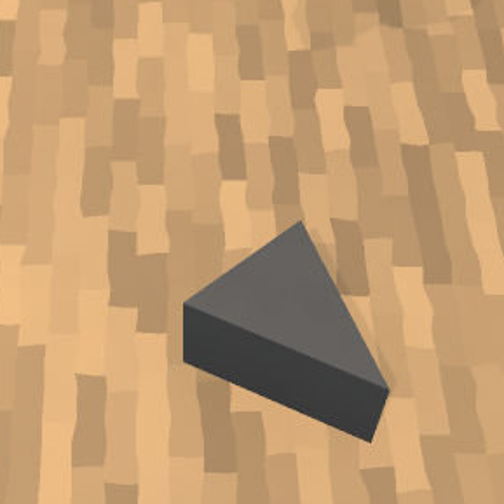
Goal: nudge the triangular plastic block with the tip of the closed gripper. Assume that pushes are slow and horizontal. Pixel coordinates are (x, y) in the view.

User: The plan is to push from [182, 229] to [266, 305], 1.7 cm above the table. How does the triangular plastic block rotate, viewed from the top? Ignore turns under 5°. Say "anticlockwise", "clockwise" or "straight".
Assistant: straight
